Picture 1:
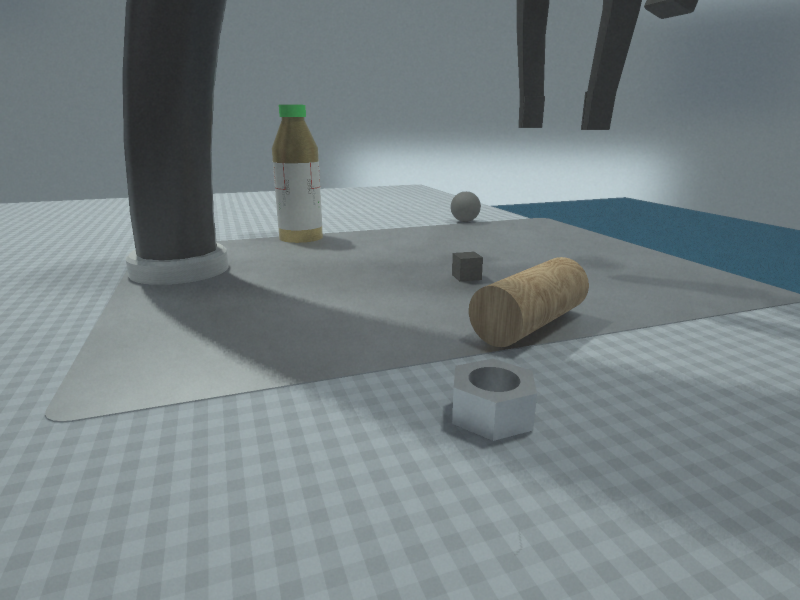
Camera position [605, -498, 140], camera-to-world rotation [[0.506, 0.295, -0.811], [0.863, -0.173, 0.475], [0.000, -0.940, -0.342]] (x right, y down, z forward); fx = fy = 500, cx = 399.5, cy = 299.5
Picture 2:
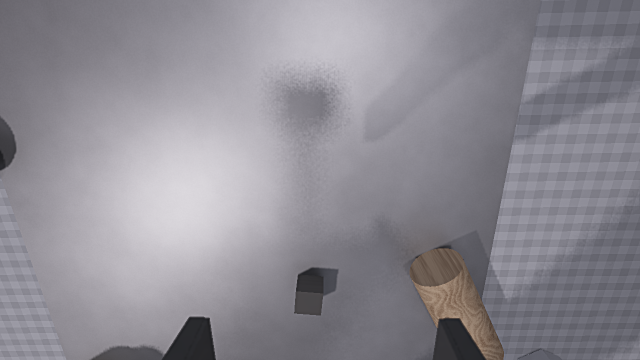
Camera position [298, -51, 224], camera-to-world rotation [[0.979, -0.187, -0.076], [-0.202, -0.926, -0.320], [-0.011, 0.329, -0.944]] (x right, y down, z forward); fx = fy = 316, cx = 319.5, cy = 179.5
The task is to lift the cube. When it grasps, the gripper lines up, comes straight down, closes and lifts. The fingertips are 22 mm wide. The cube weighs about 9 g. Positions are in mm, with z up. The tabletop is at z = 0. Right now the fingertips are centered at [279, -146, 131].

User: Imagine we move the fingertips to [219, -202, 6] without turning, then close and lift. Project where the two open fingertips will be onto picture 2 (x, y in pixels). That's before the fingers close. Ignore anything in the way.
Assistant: [215, 280] and [316, 280]

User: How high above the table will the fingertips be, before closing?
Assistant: 6 mm

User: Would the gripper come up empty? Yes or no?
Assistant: Yes
